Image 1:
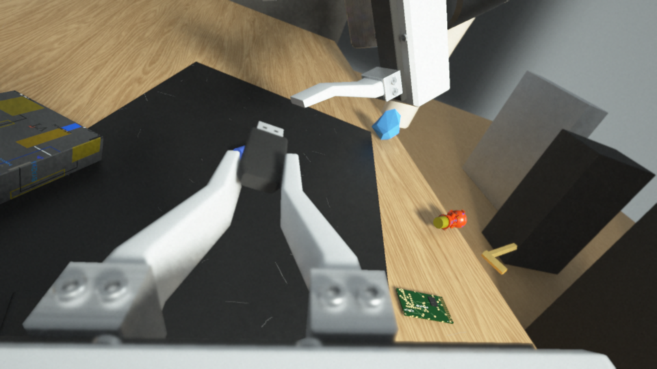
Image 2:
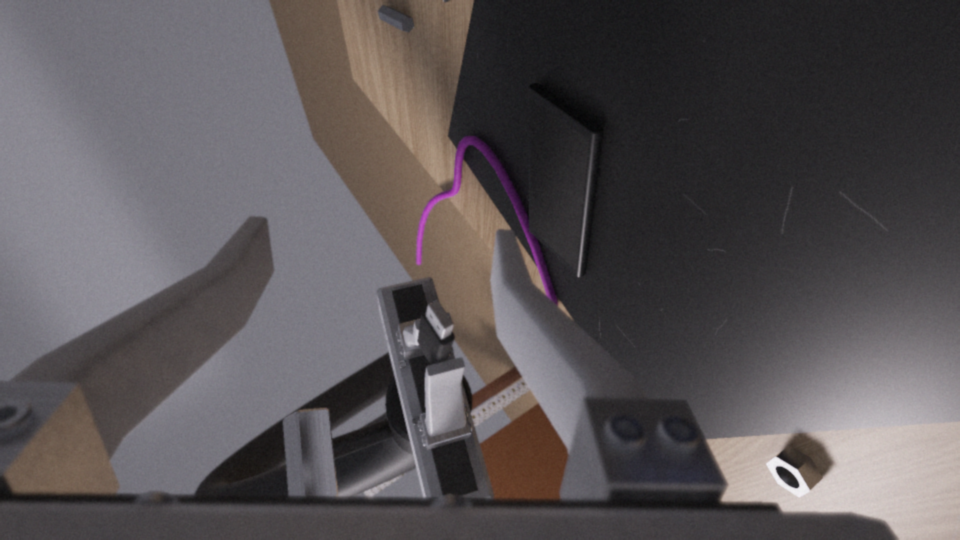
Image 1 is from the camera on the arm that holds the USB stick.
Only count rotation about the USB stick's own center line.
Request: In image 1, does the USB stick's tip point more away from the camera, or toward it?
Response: Away
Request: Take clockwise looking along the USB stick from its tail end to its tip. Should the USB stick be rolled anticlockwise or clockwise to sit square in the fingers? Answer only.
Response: Anticlockwise
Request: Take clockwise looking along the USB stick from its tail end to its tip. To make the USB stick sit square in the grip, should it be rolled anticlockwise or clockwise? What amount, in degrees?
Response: Anticlockwise, 17 degrees
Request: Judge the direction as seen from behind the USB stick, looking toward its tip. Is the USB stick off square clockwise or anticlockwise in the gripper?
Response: Clockwise
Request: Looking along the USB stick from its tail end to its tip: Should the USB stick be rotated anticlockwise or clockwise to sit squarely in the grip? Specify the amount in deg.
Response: Anticlockwise, 17 degrees
